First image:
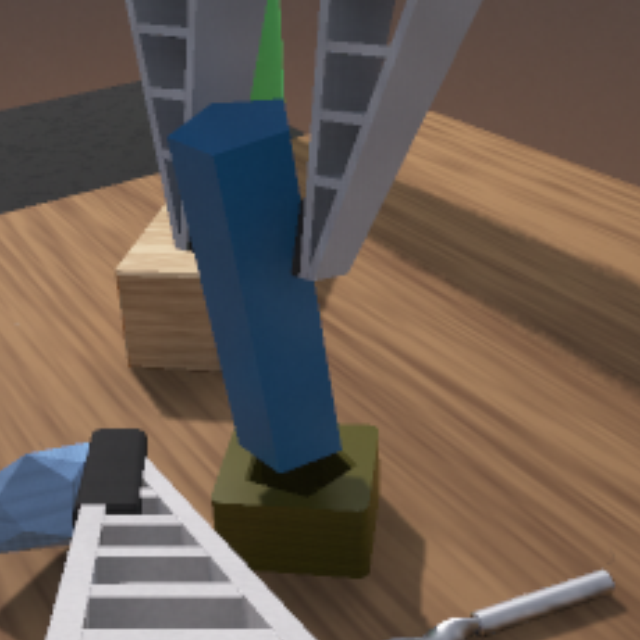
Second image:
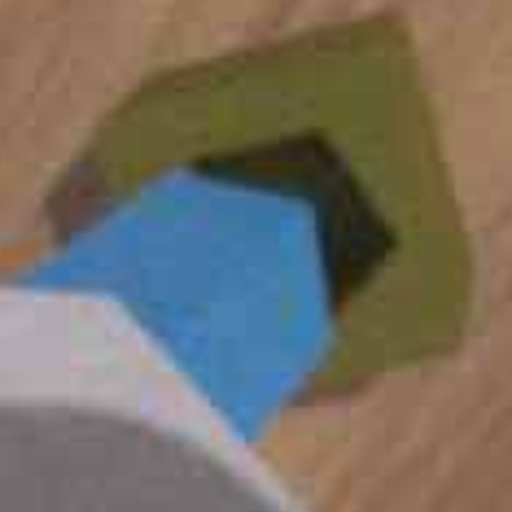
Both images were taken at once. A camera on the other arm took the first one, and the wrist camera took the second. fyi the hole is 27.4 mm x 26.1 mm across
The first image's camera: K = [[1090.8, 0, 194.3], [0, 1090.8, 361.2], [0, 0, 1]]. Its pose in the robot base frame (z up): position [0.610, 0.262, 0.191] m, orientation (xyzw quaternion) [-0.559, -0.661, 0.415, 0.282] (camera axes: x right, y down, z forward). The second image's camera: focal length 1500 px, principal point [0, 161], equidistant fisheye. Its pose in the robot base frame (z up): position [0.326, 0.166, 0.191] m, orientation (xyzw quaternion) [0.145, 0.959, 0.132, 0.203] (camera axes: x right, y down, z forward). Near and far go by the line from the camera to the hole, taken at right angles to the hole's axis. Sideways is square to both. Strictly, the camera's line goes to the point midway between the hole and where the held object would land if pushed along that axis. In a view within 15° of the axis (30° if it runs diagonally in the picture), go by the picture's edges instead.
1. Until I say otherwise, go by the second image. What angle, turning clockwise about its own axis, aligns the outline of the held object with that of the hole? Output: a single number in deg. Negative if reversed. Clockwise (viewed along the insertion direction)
-24
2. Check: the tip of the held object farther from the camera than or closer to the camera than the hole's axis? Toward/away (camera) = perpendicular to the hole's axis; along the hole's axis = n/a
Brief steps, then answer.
The second image: tip at [228, 280], hole at [279, 238]
The first image: tip at [293, 436], hole at [297, 462]
Let g be the gap along the axis, d the offset away from the second image's camera, and s the offset to the right in the second image
s ≈ -3.0 mm
In the second image it looks 7.0 mm out along the axis: 0.4 g + 0.91 d + 0.02 s = 7.0
In the first image it looks 6.7 mm out along the axis: 0.81 g - 0.46 d + 0.35 s = 6.7
Solving: g = 11.2 mm, d = 2.8 mm
=> farther
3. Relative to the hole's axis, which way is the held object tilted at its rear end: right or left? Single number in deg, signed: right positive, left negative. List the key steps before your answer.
Tip at [228, 280]
10 mm back along its center line: [197, 309]
If it were straight, that would be at [209, 315]
The difference has a component of 12.9 px left
At about 8.96 px/mm, that's 12.9 / 8.96 = 1.4 mm
Its rear end leans asin(1.4 / 10) = 8° that way, so its tip points right
=> -8
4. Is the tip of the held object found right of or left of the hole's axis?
left
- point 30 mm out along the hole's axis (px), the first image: [292, 364]
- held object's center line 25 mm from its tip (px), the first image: [278, 358]
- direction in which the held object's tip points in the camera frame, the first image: [0.20, 0.80, 0.57]
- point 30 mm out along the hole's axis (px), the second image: [226, 341]
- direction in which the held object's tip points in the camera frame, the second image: [0.48, -0.26, 0.84]
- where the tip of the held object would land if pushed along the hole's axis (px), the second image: [248, 245]
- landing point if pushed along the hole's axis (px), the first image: [295, 471]
